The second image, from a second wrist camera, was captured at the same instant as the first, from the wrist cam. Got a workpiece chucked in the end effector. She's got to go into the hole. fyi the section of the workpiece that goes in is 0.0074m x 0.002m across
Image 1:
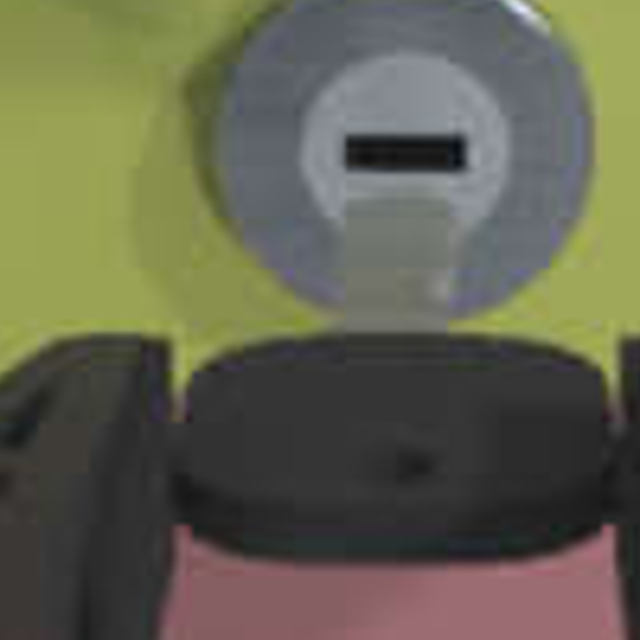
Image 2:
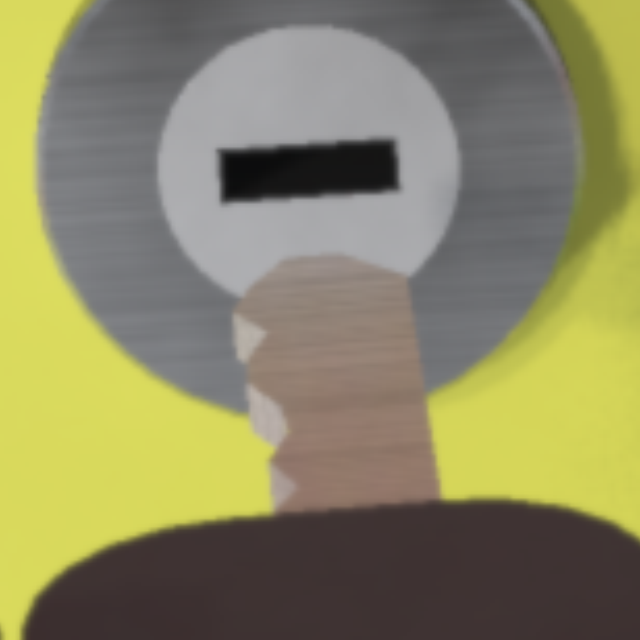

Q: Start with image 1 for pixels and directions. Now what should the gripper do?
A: Shift the workpiece 1 mm further from the camera. Then guide it straight in.

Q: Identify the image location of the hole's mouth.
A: (406, 152)

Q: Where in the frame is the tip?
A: (406, 205)

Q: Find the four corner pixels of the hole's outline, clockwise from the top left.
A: (343, 133), (468, 134), (468, 171), (343, 170)

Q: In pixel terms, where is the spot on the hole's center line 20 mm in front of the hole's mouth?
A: (407, 267)

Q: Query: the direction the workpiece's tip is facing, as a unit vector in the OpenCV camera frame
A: [0.00, -0.19, 0.98]

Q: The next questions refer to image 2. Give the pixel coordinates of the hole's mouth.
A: (308, 170)

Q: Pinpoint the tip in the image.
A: (314, 277)

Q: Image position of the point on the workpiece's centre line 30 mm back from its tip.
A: (345, 619)

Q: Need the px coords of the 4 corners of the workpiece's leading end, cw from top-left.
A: (285, 258), (339, 253), (343, 297), (289, 302)

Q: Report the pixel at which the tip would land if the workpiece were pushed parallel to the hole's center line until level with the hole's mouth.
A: (310, 185)

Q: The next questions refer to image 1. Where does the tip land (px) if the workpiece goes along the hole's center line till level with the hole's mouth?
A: (406, 142)

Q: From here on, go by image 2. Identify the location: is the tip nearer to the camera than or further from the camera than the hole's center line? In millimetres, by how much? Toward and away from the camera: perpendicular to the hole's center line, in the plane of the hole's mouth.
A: Further, 1 mm
